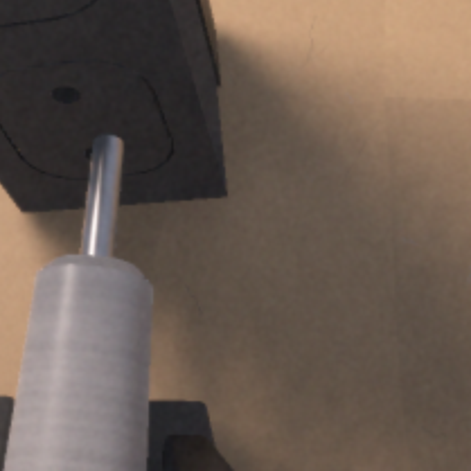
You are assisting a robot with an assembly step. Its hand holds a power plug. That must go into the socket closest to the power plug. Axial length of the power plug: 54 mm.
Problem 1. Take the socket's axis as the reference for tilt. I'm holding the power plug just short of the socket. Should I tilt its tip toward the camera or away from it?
Away from the camera.
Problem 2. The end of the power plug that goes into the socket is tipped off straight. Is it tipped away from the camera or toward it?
toward
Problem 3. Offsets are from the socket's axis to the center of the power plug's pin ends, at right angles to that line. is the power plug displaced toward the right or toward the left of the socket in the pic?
toward the right
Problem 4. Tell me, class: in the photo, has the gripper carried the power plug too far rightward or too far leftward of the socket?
It has carried it too far rightward.
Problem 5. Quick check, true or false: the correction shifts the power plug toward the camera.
False
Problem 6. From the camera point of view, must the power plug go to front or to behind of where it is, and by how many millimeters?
To behind, 6.1 mm
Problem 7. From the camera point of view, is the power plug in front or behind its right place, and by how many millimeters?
In front, 6.1 mm
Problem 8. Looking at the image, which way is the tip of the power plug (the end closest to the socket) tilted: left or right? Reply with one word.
right
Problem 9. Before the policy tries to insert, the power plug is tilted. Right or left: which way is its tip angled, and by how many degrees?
Right, 2 degrees
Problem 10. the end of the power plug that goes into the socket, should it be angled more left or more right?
left
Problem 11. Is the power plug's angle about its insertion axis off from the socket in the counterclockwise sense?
No.
